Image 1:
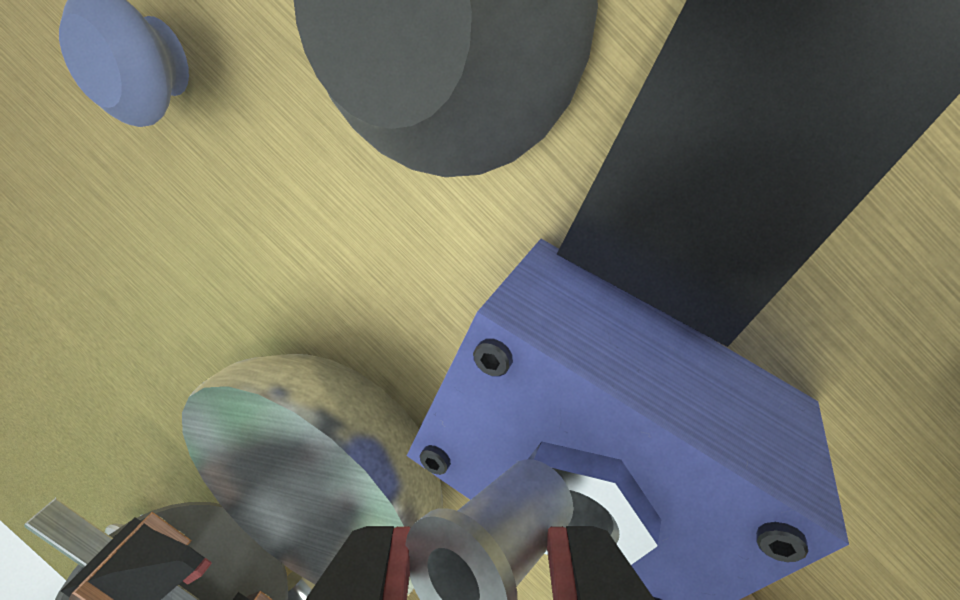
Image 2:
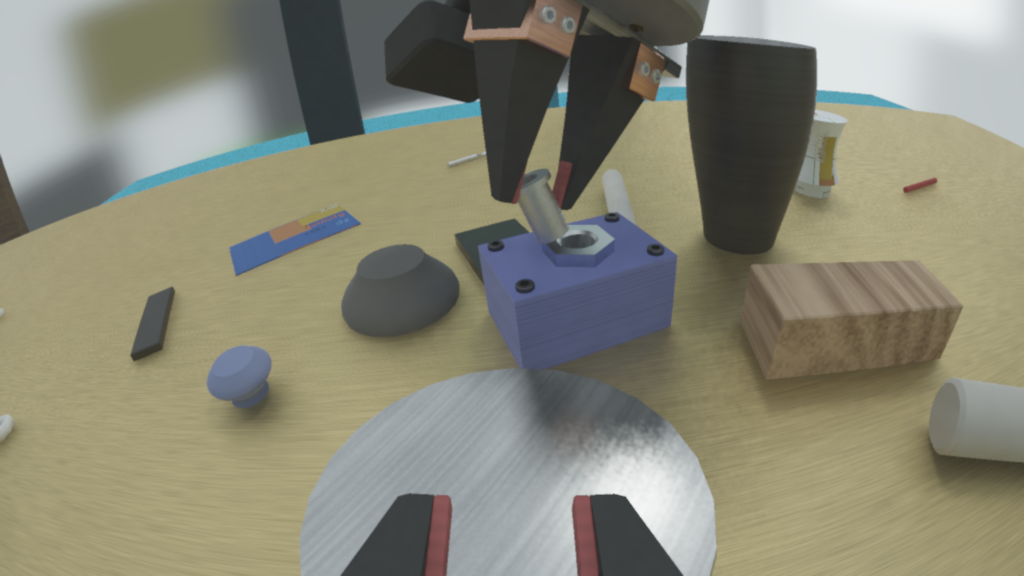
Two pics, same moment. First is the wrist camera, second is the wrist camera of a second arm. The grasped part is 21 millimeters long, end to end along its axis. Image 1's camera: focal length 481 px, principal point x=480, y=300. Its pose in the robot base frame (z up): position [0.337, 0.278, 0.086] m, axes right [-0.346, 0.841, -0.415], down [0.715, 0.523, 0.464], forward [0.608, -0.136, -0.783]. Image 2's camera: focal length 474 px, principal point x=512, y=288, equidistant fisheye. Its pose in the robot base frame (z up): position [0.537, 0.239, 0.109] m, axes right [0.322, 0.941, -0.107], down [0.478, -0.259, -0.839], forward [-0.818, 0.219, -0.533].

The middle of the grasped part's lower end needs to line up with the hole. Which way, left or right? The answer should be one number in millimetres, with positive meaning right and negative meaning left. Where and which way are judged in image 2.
+8.3
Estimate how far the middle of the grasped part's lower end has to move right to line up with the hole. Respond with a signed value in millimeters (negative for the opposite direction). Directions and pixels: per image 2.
+8.3
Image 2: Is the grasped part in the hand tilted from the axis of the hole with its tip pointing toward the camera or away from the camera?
Toward
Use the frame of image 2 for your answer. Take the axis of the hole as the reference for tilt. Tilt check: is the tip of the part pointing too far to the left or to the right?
right
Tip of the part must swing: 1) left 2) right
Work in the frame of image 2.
1
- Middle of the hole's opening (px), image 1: x=574, y=521
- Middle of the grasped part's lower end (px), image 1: x=538, y=495
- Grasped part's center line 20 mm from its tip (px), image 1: x=459, y=574
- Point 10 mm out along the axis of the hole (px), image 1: x=556, y=577
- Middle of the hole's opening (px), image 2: x=577, y=238
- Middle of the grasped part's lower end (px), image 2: x=553, y=234
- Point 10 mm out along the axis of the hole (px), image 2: x=576, y=212
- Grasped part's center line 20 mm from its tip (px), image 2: x=528, y=183
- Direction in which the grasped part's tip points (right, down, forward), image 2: [0.44, 0.79, 0.43]
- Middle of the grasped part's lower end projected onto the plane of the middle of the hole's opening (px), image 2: x=553, y=240
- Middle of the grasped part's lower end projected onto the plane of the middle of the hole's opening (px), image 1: x=543, y=484
